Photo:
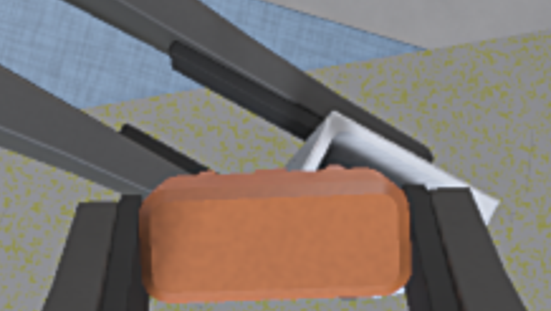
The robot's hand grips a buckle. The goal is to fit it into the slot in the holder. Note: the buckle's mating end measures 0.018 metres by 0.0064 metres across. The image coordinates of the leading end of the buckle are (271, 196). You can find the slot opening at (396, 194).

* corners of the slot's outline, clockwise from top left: (339, 125), (484, 205), (454, 264), (307, 184)
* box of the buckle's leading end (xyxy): [200, 165, 343, 227]
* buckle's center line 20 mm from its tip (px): (272, 213)
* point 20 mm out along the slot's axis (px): (434, 173)
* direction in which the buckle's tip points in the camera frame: [0.07, -0.02, 1.00]
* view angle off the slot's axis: 13°

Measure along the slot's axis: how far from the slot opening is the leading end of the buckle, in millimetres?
Hard to tell when looking along the axis: roughly 0 to 12 mm. A side view would help.
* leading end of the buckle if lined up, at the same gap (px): (403, 190)
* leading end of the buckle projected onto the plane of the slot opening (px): (268, 200)
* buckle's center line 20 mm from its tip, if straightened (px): (293, 174)

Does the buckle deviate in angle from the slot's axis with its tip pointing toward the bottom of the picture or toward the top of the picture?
up

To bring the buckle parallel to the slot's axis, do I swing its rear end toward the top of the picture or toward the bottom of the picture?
up

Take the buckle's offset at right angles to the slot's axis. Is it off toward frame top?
No

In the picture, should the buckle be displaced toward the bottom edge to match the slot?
No

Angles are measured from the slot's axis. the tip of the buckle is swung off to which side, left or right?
right

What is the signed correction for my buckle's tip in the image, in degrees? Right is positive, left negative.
-6°

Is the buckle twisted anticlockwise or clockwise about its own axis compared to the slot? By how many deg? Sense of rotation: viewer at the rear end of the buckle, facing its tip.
anticlockwise, 31°
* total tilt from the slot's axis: 13°
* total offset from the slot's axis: 15 mm
